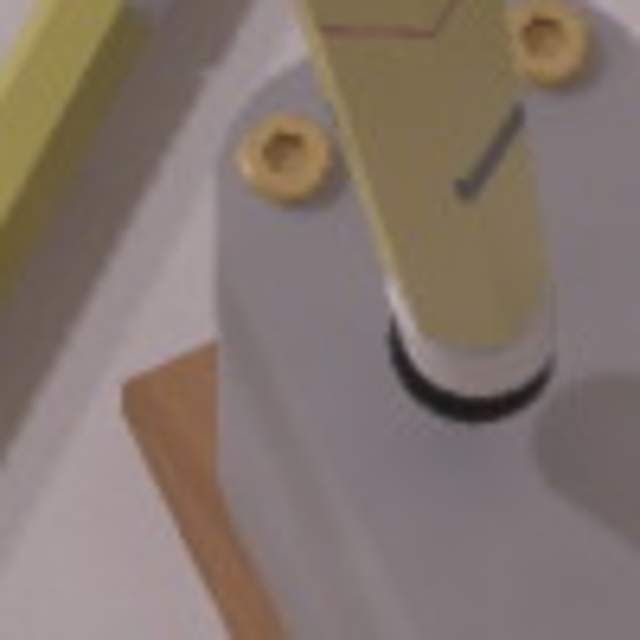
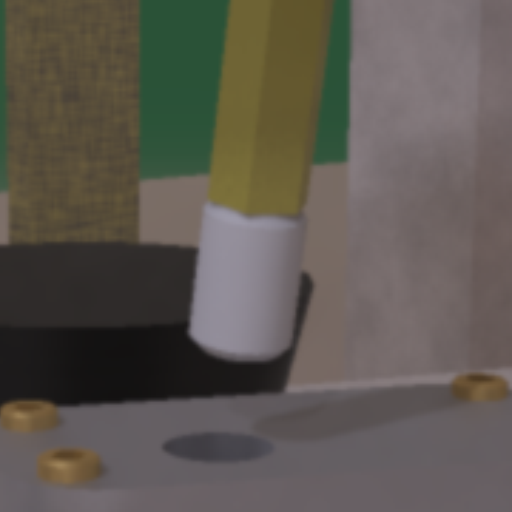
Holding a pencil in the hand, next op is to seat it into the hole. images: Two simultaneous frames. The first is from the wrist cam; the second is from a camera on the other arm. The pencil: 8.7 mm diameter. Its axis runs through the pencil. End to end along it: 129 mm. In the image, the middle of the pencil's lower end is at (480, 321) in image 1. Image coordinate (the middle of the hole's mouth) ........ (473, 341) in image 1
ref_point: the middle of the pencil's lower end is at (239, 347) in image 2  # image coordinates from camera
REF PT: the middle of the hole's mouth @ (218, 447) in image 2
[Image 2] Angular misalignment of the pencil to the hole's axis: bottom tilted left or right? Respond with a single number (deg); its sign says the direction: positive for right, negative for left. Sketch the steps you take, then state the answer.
Bottom at (239, 347)
20 mm back along its center line: (267, 118)
If it were straight, that would be at (241, 112)
The difference has a component of 26.0 px right
At about 12.16 px/mm, that's 26.0 / 12.16 = 2.1 mm
Its tail end leans asin(2.1 / 20) = 6° that way, so its bottom points left
Answer: -6

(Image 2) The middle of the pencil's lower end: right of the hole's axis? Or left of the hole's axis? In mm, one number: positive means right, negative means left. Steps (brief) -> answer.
Bottom at (239, 347), hole at (218, 447)
Gap along the axis ≈ 8.8 mm
Pushed straight in, it lands at (238, 448)
Its miss has a component of 19.4 px right
Scale that way ≈ 11.62 px/mm
Offset = 19.4 / 11.62 = 1.7 mm
Answer: 1.7

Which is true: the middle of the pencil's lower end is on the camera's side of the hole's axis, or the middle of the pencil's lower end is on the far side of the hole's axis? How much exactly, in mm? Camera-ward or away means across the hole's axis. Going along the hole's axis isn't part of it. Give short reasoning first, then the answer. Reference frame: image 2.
Image 2: bottom at (239, 347), hole at (218, 447)
Image 1: bottom at (480, 321), hole at (473, 341)
Let g be the gap along the axis, d the offset away from image 2's camera, and s the offset to the right in image 2
s ≈ 1.7 mm
In image 2 it looks 8.4 mm out along the axis: 0.96 g + 0.26 d = 8.4
In image 1 it looks 0.2 mm across the axis (right is positive): 0.95 d + 0.31 s = 0.2
Solving: g = 8.8 mm, d = -0.3 mm
Answer: camera's side, 0.3 mm

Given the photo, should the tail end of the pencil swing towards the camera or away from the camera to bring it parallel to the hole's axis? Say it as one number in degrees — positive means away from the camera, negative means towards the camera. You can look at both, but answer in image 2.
7
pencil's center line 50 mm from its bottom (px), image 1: (423, 99)
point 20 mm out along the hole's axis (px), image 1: (492, 223)
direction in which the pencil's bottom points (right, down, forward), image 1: [0.10, 0.32, 0.94]
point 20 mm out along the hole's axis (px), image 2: (220, 217)
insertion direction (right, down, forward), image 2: [0.00, 0.98, 0.21]
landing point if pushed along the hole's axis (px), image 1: (473, 370)
